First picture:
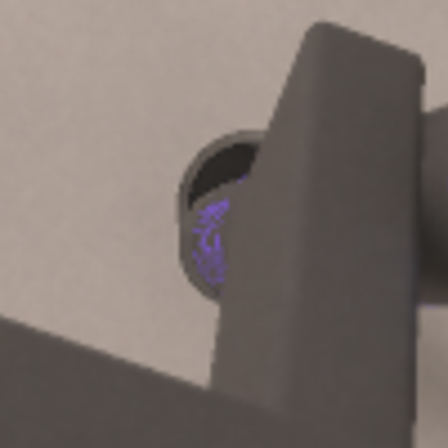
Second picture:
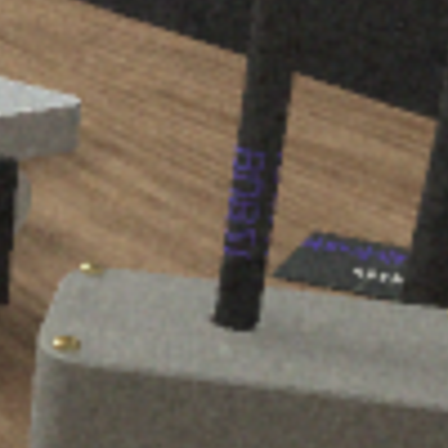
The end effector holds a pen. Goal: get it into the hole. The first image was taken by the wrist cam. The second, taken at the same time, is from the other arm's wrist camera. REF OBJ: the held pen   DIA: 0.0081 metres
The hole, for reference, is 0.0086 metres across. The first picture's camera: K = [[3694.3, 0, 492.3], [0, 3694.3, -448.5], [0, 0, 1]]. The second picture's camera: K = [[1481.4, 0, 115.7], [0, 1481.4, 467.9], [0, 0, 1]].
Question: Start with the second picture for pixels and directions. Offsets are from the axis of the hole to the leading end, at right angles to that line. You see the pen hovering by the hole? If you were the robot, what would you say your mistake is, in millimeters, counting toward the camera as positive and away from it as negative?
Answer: +3 mm

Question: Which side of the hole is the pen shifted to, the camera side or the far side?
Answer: The camera side, 3 mm.

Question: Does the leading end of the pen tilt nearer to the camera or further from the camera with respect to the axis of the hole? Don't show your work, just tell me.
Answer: nearer

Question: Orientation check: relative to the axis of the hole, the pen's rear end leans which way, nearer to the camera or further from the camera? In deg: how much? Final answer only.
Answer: 3° further
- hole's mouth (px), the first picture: [252, 206]
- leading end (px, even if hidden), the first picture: [238, 245]
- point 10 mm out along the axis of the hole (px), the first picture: [266, 209]
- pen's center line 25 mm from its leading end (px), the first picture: [277, 238]
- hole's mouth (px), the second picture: [236, 321]
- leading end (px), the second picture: [236, 324]
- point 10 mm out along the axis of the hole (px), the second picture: [244, 268]
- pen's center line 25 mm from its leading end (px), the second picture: [254, 186]
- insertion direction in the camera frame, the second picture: [-0.10, 0.90, 0.41]
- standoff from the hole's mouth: 0 mm
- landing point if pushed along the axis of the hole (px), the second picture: [235, 326]
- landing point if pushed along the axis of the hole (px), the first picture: [237, 245]
